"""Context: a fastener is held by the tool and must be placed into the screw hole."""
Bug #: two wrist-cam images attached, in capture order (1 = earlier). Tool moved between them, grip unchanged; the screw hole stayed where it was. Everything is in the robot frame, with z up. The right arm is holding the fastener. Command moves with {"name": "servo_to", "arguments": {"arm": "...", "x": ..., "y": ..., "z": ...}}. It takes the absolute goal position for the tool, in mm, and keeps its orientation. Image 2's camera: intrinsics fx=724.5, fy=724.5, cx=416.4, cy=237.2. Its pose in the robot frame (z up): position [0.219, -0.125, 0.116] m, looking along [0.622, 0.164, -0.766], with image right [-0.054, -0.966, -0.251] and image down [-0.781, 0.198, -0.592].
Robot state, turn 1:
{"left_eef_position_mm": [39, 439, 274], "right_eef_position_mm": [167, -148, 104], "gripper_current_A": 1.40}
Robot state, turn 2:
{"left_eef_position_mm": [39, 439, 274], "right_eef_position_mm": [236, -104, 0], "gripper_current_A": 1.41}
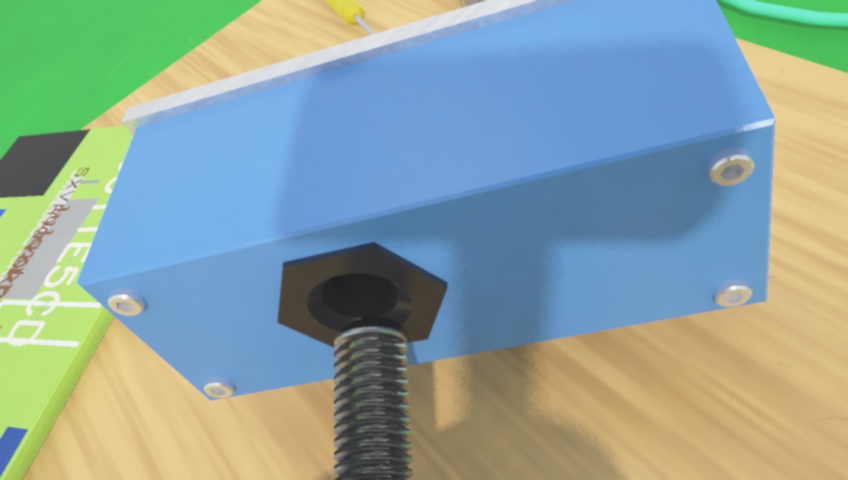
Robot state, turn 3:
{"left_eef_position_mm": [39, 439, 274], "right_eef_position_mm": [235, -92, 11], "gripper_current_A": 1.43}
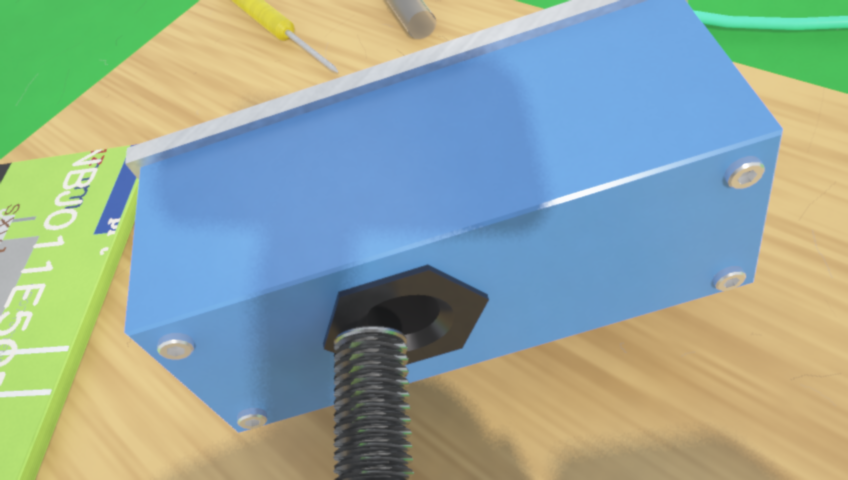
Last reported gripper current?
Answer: 1.43 A
